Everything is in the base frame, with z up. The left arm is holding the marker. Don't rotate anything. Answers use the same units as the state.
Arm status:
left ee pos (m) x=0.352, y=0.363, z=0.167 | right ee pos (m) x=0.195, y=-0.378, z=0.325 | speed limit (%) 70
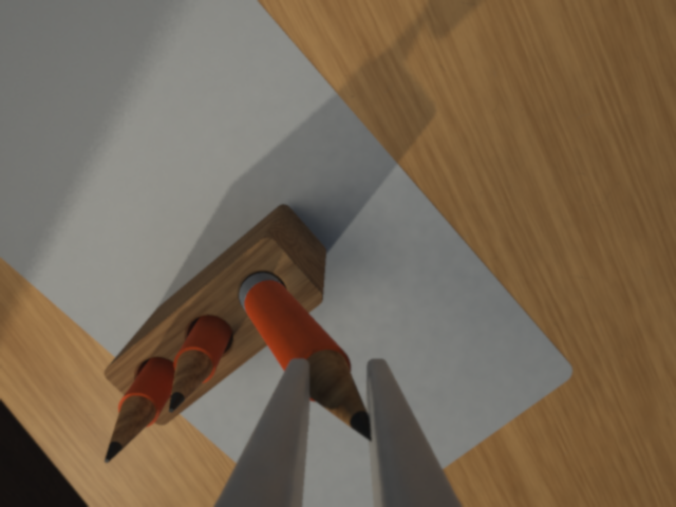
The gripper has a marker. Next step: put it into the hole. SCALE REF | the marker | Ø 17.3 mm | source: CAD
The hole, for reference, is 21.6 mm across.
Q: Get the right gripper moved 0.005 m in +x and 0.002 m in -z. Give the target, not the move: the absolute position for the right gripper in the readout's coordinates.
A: x=0.200, y=-0.378, z=0.323
